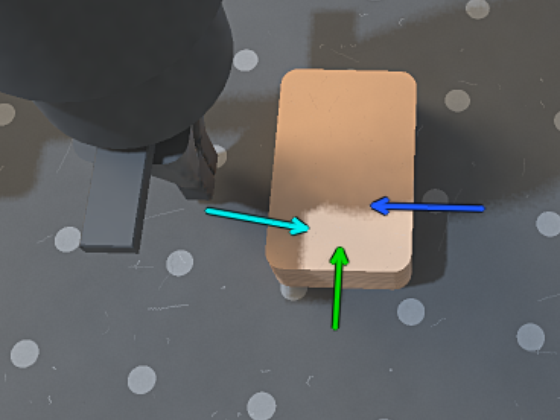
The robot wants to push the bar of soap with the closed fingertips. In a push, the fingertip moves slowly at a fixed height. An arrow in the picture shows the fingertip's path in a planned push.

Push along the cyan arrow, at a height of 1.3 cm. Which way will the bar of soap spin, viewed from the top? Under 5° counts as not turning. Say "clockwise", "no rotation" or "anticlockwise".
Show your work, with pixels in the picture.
The push goes from (207, 210) to (305, 228).
In the picture, it goes mostly right.
The center of mass is at (345, 177).
The push's line passes below the center of mass.
Pushing right, below the center of mass, turns it counterclockwise.
Answer: anticlockwise
